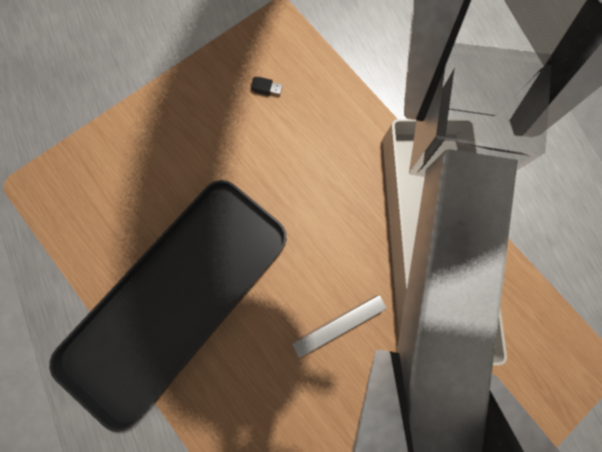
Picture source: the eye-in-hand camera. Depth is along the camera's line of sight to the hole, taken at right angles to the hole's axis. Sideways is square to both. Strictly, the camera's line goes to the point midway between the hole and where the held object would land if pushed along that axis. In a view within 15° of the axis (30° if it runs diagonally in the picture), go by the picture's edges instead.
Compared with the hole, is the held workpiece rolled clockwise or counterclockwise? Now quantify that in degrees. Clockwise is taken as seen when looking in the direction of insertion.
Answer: 0°
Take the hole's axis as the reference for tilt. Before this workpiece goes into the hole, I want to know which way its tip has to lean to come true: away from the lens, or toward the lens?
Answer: Away from the lens
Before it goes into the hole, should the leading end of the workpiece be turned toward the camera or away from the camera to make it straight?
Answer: away
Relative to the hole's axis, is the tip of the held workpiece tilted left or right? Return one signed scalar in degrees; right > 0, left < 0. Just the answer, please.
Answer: 1
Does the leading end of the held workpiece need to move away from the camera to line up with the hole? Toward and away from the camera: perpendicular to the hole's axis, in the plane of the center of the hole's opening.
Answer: Yes
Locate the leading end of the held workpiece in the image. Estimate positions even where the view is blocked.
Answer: (467, 166)
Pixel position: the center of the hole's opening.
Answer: (465, 166)
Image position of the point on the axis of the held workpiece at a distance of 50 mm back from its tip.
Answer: (435, 386)
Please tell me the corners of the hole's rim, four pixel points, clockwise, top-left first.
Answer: (444, 145), (522, 157), (483, 183), (421, 173)
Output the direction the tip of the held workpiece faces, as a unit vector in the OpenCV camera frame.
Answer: [0.20, -0.97, 0.12]
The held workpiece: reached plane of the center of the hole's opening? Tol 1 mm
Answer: Yes
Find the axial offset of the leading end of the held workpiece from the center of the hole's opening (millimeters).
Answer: 0.9 mm
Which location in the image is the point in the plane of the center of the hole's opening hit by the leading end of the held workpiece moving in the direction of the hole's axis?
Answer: (467, 162)
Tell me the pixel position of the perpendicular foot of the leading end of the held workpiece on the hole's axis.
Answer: (465, 169)
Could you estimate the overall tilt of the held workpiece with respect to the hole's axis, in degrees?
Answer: 4°
